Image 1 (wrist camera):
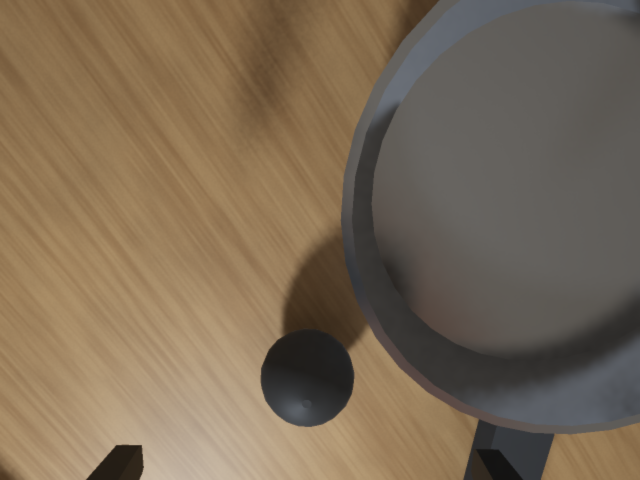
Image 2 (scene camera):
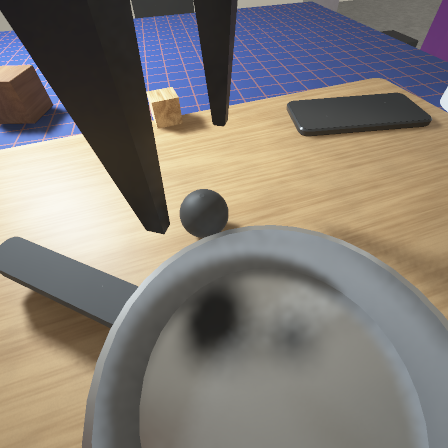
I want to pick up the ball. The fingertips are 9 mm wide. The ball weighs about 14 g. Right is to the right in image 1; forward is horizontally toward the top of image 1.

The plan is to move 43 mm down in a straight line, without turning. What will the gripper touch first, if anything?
The pan
